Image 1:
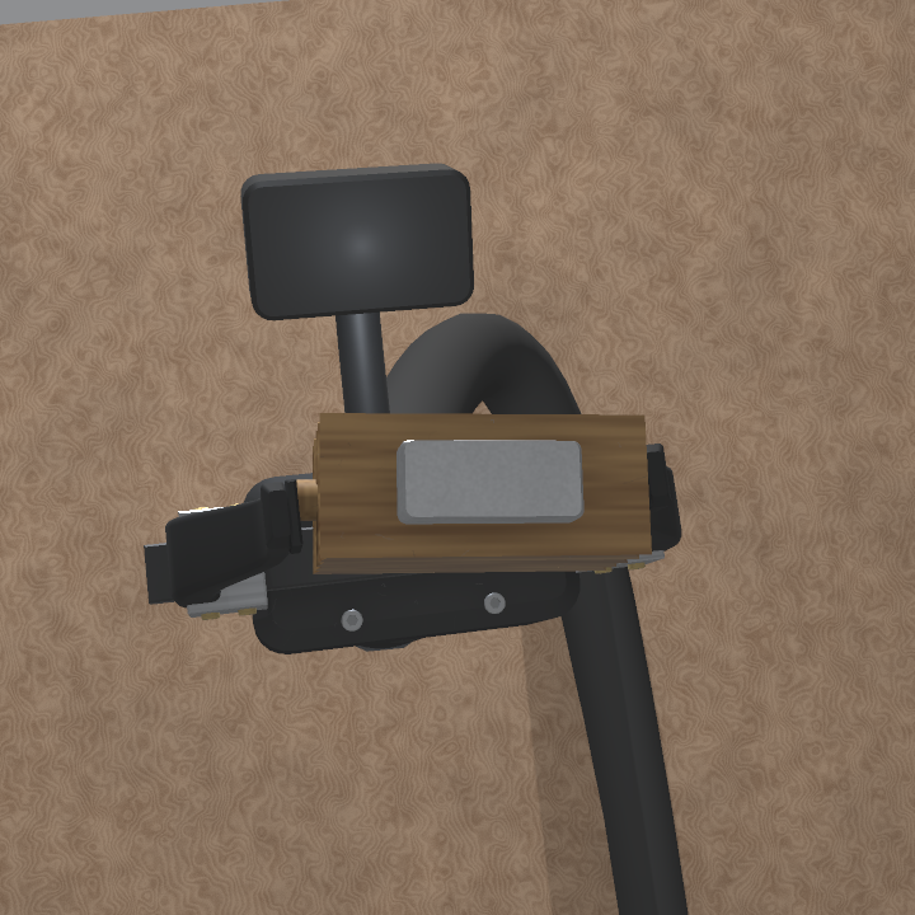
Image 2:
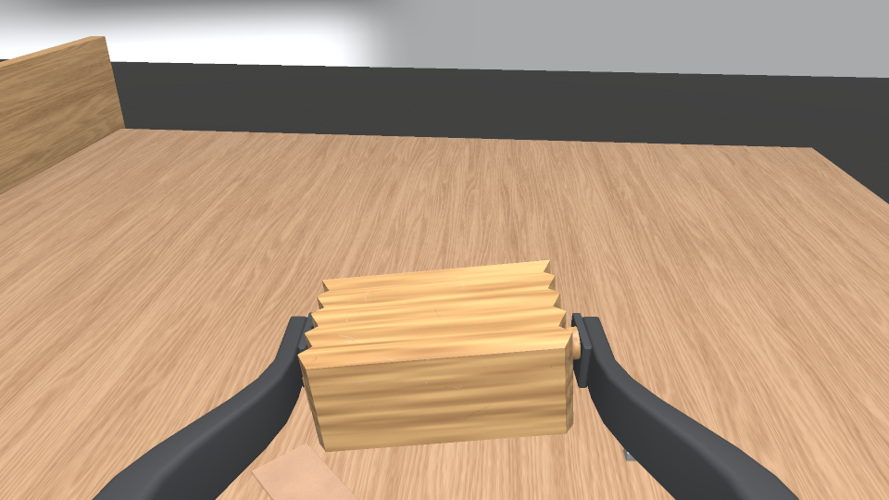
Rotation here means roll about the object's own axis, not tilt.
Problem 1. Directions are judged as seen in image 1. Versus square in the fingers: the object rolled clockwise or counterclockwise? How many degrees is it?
6 deg clockwise

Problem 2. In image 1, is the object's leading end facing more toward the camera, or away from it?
toward
